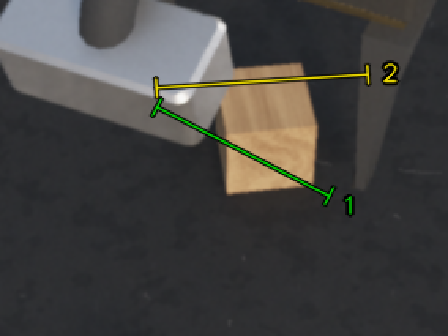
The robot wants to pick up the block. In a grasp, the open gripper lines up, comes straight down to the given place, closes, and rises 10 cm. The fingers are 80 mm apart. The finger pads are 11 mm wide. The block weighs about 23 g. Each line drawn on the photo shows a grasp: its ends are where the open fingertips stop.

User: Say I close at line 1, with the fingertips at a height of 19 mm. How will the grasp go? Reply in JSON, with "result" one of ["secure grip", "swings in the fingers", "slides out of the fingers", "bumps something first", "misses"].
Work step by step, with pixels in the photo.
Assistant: Open fingertips: (156, 107) and (329, 196)
Way in: clear.
The fingers overlap it by 14 mm from their tips.
They meet a corner or a slope.
That's too steep for friction to hold.
Answer: {"result": "slides out of the fingers"}
